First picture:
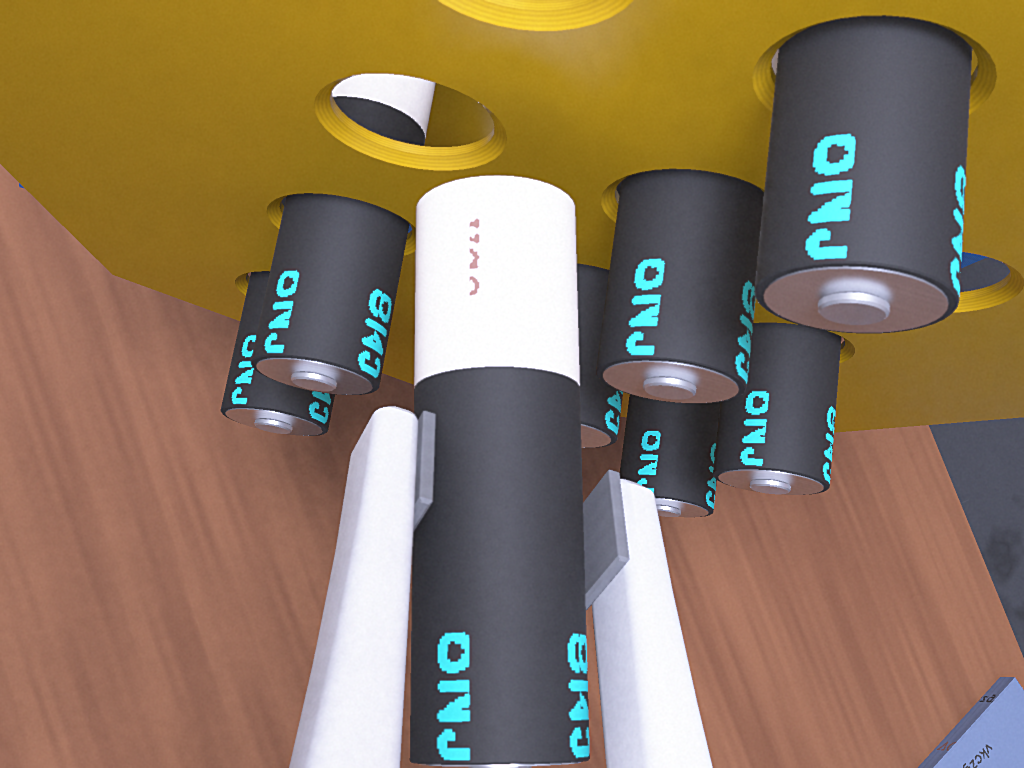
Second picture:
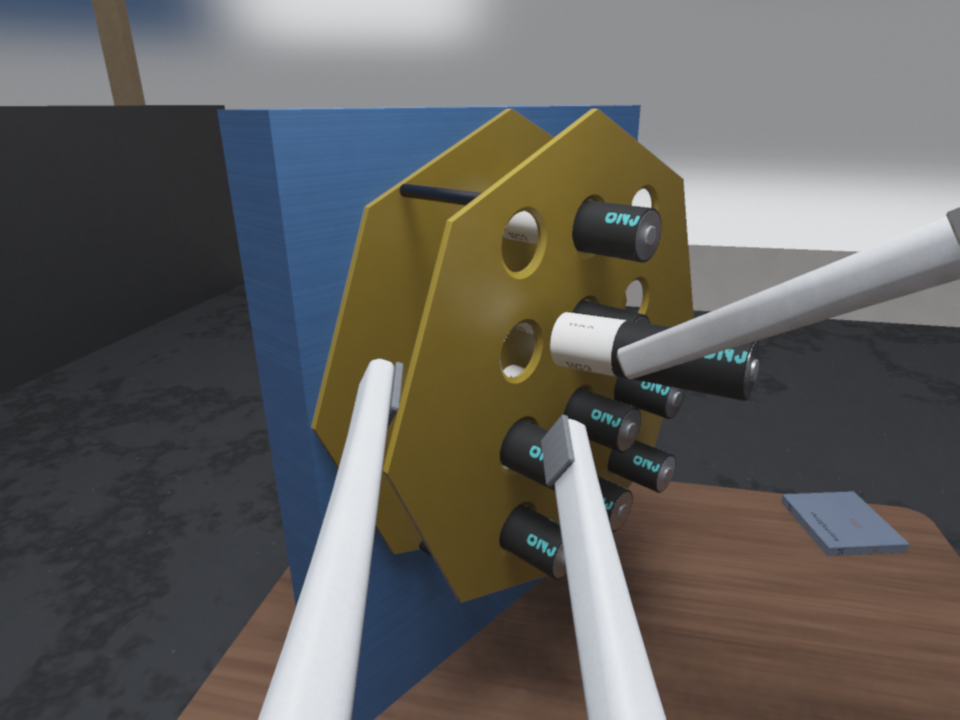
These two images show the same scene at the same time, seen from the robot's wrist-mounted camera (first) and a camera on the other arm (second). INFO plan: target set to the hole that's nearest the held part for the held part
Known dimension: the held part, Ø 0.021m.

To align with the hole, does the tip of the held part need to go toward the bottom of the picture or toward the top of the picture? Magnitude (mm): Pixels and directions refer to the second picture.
Down, 9.3 mm
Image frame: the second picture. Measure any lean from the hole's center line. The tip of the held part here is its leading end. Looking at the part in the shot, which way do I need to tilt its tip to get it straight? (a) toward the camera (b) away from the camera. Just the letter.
b
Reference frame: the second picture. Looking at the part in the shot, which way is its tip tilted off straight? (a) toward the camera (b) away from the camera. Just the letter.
a
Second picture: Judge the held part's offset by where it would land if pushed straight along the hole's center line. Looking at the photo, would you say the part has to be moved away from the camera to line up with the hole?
No
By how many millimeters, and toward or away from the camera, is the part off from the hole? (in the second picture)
9.3 mm away from the camera.
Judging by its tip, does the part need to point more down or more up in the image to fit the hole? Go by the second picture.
up
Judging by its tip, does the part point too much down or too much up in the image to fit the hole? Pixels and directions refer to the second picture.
down
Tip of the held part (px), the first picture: (495, 208)
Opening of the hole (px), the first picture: (410, 125)
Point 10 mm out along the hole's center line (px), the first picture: (397, 193)
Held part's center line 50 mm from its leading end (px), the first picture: (498, 589)
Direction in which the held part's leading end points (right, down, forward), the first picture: [-0.01, -0.96, 0.27]
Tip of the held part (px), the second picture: (562, 339)
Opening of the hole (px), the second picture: (522, 351)
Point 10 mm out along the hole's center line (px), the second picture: (542, 358)
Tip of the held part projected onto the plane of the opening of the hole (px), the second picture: (542, 333)
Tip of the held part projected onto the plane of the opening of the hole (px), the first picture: (507, 139)
